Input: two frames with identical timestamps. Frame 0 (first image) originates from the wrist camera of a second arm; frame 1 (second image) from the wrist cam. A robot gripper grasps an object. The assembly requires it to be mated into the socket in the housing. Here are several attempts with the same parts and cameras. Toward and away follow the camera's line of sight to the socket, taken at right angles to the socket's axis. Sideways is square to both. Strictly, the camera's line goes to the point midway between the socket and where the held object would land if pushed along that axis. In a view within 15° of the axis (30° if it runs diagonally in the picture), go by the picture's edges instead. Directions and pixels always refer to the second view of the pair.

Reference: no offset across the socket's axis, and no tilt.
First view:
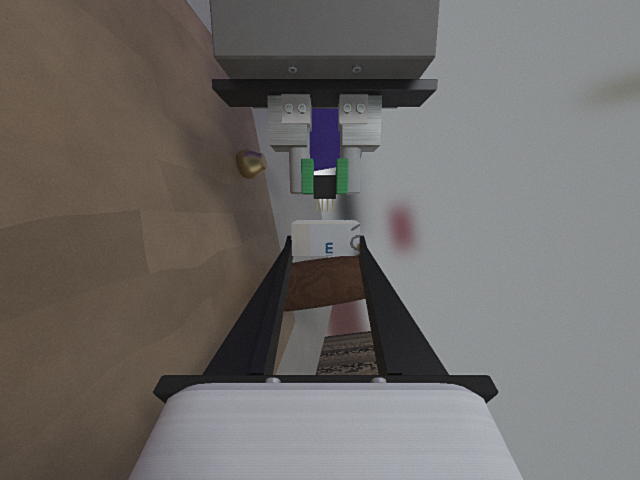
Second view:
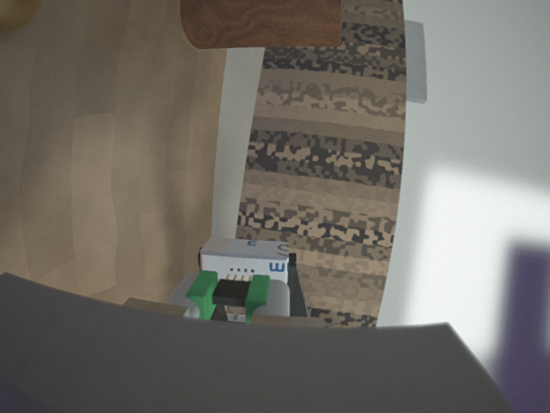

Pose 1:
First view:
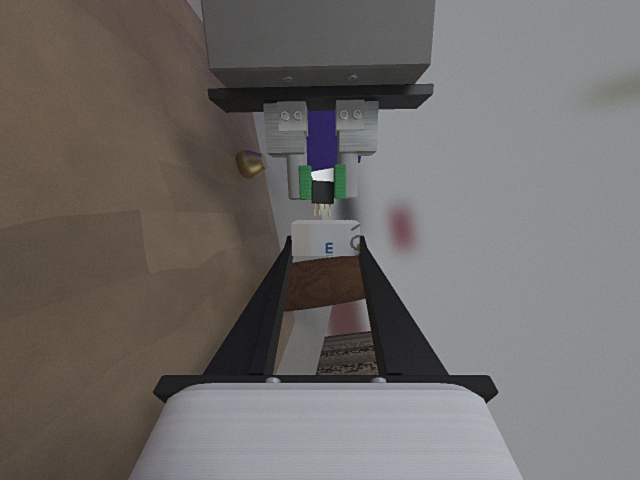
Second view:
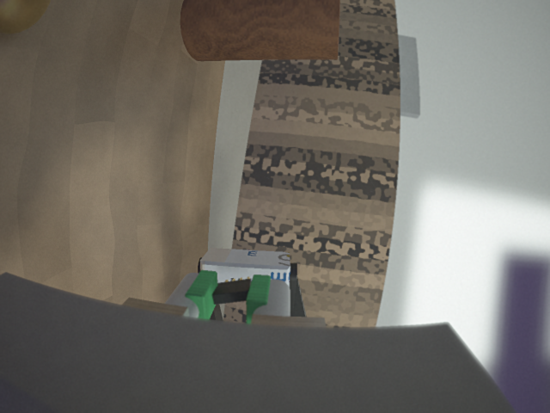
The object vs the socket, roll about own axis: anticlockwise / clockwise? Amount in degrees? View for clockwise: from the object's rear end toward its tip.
anticlockwise, 11.7°
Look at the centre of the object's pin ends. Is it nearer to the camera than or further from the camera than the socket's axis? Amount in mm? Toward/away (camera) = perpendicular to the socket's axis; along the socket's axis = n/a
nearer, 1.1 mm
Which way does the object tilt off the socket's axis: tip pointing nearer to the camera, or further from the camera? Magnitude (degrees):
further, 5.5°
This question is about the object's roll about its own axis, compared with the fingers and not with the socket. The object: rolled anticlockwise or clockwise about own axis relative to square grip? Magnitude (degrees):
anticlockwise, 11.9°
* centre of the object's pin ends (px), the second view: (237,279)
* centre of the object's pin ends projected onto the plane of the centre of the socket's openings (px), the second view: (238,276)
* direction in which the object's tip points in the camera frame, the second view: [-0.01, -0.07, 1.00]
